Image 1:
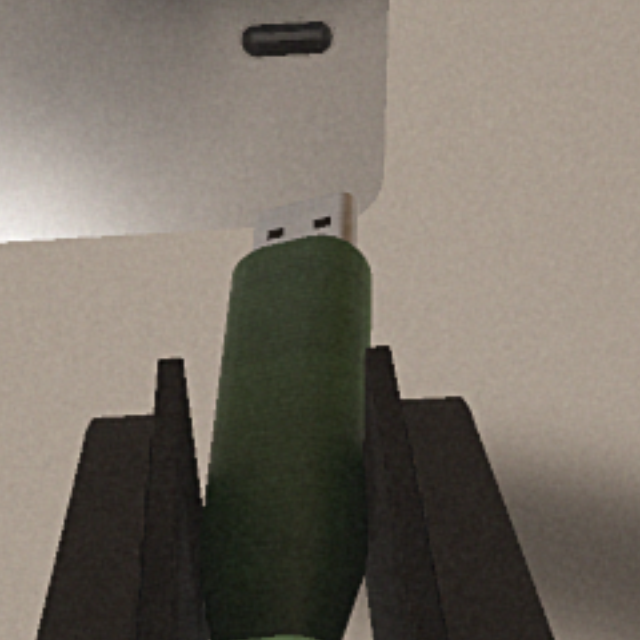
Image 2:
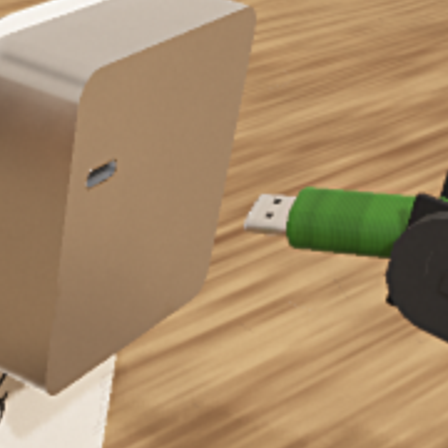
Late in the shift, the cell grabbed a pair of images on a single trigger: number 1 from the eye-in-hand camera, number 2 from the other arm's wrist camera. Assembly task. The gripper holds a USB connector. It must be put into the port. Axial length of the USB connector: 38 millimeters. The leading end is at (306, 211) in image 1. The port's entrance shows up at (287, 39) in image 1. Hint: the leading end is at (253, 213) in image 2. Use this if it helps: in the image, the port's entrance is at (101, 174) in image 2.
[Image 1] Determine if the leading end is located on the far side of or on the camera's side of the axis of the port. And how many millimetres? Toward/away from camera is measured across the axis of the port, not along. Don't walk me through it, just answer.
3.0 mm to the far side

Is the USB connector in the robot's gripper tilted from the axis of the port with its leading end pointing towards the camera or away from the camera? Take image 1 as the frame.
Towards

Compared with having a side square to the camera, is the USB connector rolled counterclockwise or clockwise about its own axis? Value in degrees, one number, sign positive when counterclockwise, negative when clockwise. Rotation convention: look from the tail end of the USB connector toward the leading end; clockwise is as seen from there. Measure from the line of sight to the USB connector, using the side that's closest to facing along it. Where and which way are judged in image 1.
22

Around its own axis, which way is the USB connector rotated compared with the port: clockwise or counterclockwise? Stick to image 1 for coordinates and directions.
Counterclockwise

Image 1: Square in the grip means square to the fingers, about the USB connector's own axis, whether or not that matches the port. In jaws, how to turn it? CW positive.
+18°
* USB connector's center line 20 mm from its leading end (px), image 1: (291, 412)
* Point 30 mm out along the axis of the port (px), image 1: (304, 187)
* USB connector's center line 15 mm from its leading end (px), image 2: (349, 222)
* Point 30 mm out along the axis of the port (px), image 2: (262, 234)
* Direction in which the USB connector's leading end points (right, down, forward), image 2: [-0.85, -0.16, 0.49]
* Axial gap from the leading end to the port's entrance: 27.9 mm
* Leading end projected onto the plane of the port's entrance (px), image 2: (103, 157)
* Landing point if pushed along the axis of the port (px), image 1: (289, 71)

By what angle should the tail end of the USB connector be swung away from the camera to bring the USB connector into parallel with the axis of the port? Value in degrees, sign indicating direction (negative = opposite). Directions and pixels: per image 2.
0
